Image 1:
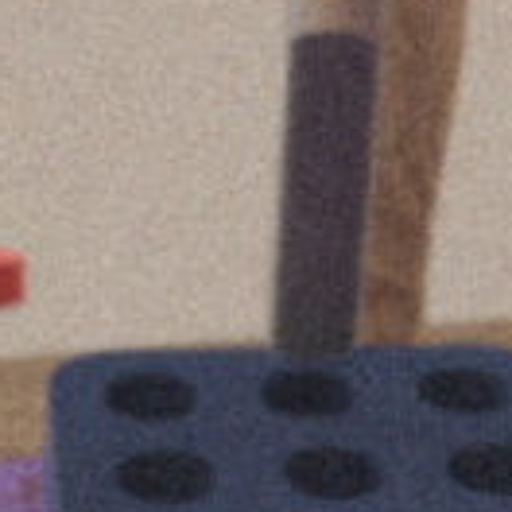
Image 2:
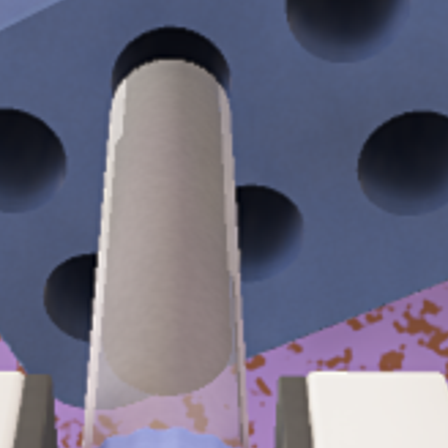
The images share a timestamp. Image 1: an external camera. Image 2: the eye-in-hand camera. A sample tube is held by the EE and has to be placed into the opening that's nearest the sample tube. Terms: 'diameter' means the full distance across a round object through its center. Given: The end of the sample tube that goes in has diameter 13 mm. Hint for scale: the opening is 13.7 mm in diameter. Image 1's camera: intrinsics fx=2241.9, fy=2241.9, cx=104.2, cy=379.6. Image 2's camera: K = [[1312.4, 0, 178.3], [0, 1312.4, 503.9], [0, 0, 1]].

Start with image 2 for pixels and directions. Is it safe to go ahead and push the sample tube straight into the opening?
Yes. It's lined up and straight, so guide it straight in.
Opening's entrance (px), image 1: (308, 393)
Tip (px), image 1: (312, 348)
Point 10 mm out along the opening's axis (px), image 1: (313, 328)
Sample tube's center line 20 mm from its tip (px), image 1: (321, 213)
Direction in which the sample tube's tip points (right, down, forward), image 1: [-0.02, 0.88, 0.47]
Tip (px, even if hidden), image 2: (170, 112)
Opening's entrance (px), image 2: (171, 85)
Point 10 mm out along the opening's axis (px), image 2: (170, 126)
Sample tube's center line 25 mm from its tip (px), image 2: (169, 233)
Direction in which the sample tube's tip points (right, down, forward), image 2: [0.00, -0.68, 0.73]
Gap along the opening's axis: 6.9 mm
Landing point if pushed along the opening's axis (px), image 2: (171, 85)
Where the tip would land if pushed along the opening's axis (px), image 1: (309, 393)
